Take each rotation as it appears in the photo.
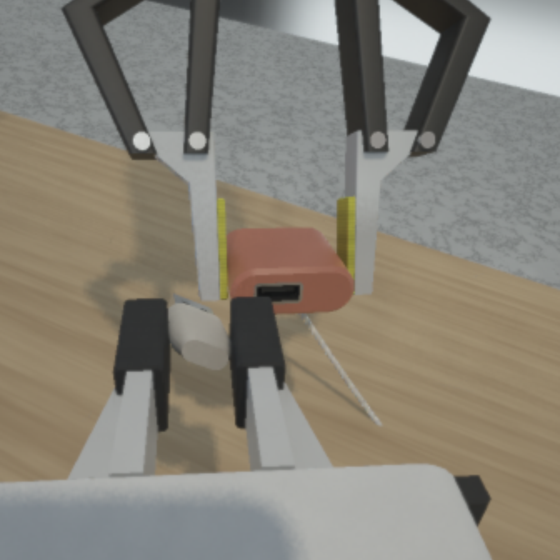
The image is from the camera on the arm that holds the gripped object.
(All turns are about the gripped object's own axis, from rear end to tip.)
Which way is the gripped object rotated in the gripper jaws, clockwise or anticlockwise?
clockwise

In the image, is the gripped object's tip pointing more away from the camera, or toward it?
away

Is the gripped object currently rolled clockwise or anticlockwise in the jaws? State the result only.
clockwise
